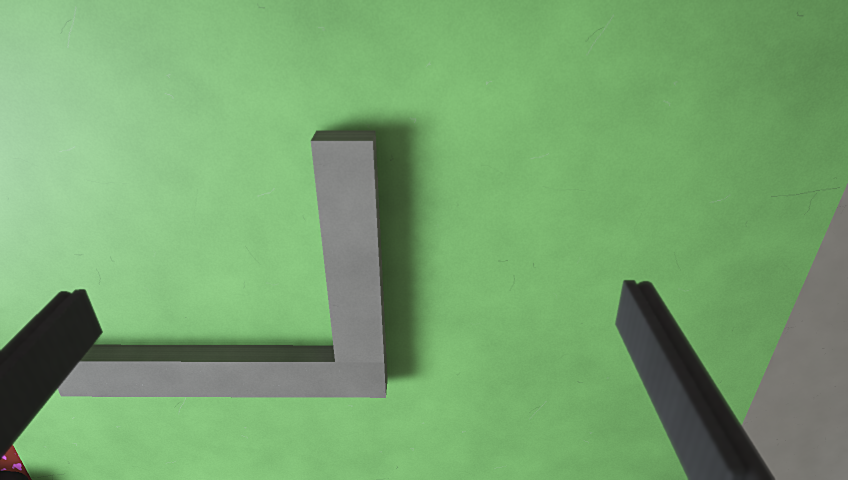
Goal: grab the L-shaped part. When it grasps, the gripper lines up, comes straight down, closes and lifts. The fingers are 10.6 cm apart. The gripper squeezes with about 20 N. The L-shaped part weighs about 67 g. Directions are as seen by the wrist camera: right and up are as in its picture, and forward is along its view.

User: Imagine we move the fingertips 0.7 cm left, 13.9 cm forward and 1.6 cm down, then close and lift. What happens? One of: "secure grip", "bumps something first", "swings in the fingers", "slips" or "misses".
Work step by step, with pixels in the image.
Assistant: Open fingertips: (263, 306) and (494, 302)
Their height above the table: 0.4 cm
Way in: clear.
The fingers overlap it by 0.8 cm from their tips.
Width at the pads: 2.2 cm
Once gripped, the pads press on it head-on.
Weight: about 67 g
Center of mass: (271, 328), 4.3 cm horizontally from the middle of where it's gripped
The pads can hold that.
Answer: secure grip
